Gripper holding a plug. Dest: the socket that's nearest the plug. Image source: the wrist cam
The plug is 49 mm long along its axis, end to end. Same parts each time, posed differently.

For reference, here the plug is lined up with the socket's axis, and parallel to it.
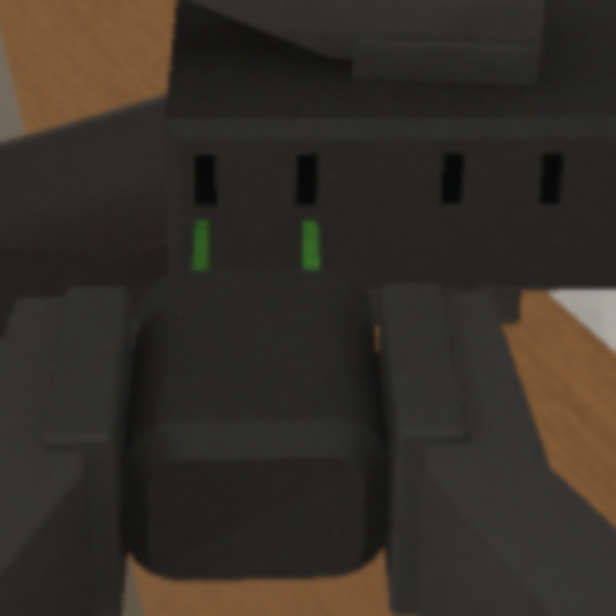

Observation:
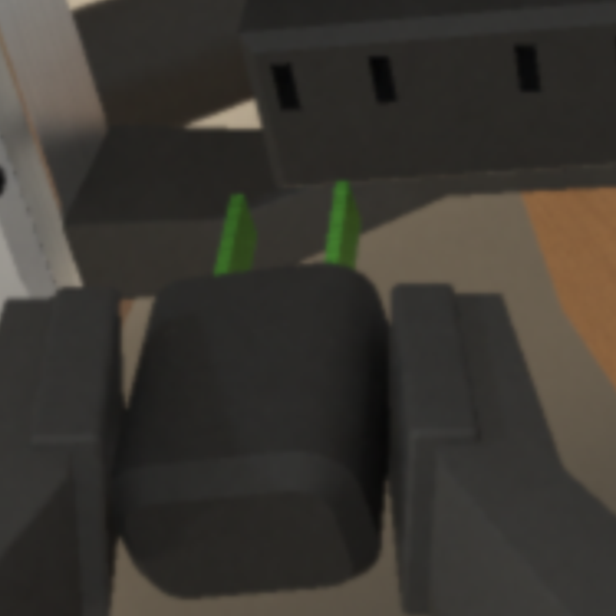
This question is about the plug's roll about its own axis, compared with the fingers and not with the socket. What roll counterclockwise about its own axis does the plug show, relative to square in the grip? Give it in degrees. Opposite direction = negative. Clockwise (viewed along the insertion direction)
16

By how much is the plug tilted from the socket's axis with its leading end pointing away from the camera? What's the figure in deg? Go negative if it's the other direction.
0

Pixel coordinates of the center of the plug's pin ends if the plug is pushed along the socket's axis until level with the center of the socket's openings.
(319, 83)

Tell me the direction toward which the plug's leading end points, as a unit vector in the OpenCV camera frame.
[0.07, -0.60, 0.80]

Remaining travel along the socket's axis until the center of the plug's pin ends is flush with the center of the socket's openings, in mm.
23.9 mm

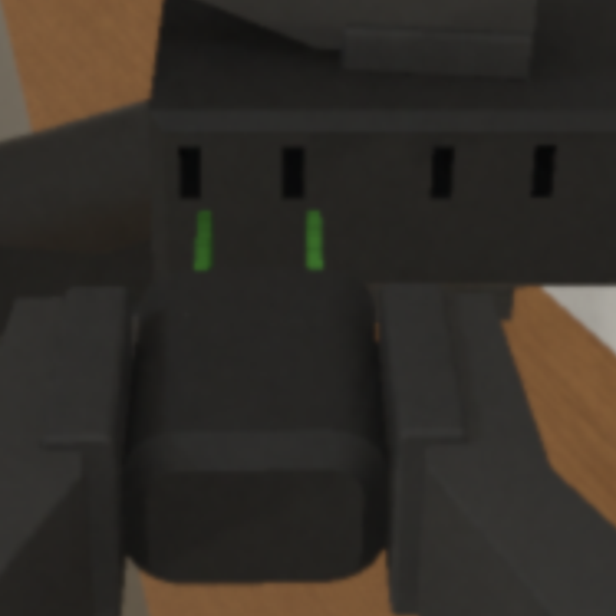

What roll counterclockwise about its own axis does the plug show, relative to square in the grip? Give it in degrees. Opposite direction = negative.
0

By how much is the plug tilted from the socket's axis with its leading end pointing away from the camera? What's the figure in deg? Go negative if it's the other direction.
-3

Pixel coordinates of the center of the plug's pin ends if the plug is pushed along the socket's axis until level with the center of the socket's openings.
(259, 184)

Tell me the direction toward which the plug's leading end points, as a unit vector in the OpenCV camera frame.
[-0.05, -0.49, 0.87]

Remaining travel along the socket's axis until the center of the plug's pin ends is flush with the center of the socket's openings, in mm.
11.1 mm

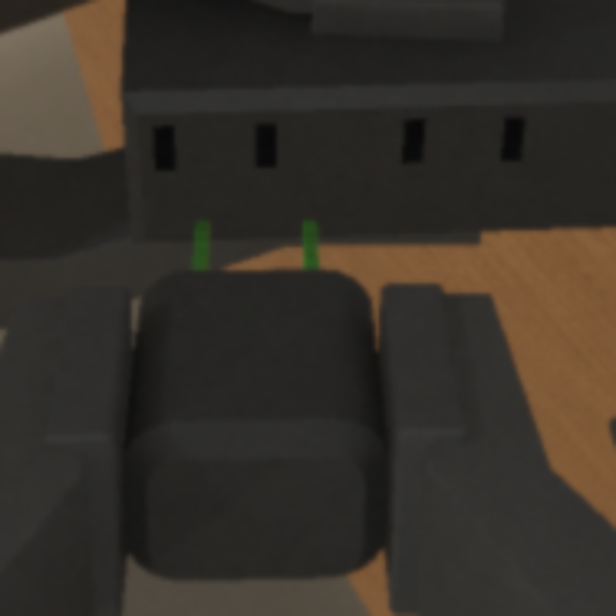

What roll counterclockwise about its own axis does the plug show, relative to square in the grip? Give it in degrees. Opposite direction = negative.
0

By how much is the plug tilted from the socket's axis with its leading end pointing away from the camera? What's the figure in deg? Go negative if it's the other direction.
13

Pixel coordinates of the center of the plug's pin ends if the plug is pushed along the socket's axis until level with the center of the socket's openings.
(252, 152)

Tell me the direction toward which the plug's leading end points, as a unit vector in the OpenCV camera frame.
[-0.07, -0.44, 0.90]

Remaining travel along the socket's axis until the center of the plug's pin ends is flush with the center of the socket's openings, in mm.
15.7 mm

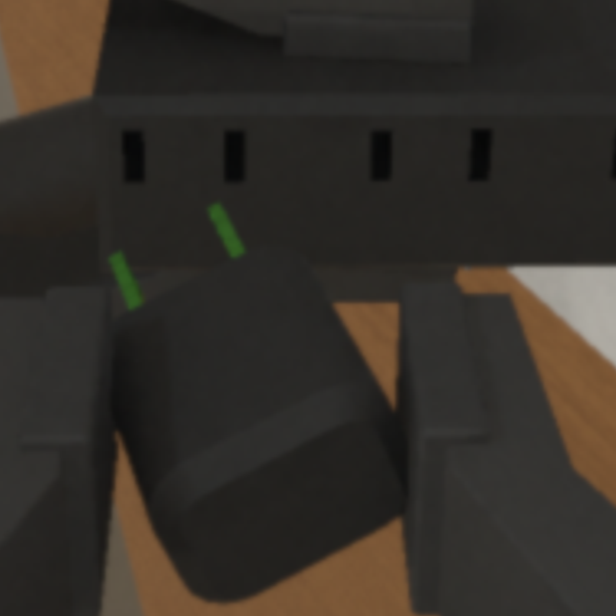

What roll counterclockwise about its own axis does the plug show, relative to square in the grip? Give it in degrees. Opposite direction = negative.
21

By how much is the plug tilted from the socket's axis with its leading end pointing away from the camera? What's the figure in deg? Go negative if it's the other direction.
2

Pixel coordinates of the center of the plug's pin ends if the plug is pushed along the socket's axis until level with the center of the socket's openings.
(179, 173)

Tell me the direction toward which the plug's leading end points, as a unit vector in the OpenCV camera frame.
[-0.34, -0.42, 0.84]

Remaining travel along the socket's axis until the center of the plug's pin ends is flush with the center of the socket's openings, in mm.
17.5 mm
